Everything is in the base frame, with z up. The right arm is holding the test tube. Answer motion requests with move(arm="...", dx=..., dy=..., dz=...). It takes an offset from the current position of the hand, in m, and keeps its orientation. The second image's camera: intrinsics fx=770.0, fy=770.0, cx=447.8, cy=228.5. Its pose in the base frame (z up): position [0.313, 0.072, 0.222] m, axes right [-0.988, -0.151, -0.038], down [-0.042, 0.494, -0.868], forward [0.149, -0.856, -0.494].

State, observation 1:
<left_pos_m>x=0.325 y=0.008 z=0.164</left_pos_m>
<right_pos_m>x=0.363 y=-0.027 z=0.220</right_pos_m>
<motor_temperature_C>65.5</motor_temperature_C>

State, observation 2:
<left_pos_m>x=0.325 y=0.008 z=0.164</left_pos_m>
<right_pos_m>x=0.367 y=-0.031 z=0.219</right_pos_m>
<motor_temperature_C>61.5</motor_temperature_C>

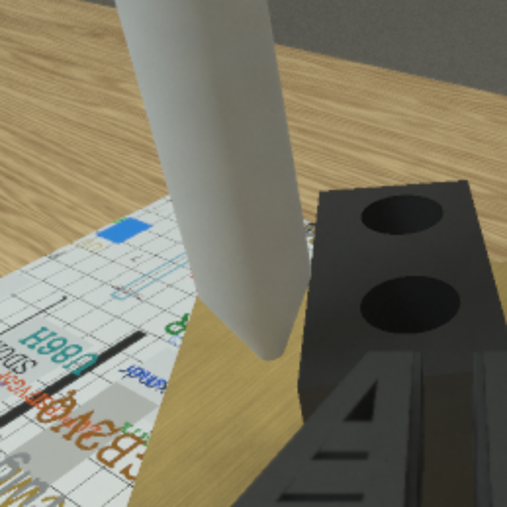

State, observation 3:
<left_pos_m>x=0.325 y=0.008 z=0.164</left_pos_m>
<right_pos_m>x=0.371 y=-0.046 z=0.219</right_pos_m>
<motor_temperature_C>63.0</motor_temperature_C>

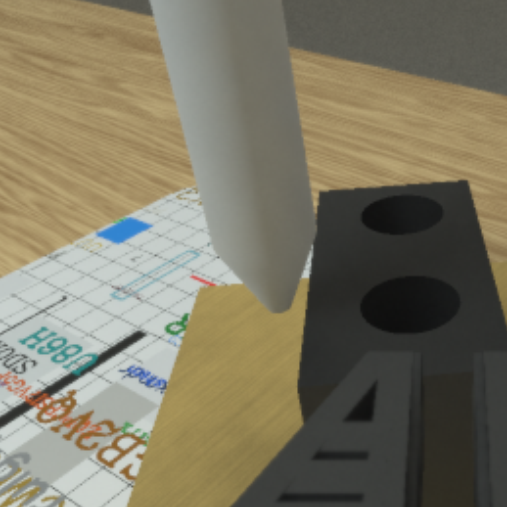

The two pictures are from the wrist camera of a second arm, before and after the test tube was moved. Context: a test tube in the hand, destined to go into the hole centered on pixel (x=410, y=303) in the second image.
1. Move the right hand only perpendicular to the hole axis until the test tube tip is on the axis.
move(arm="right", dx=-0.027, dy=-0.006, dz=0.000)

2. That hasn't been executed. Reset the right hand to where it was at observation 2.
move(arm="right", dx=-0.004, dy=0.015, dz=0.000)

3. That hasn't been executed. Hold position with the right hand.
move(arm="right", dx=0.000, dy=0.000, dz=0.000)
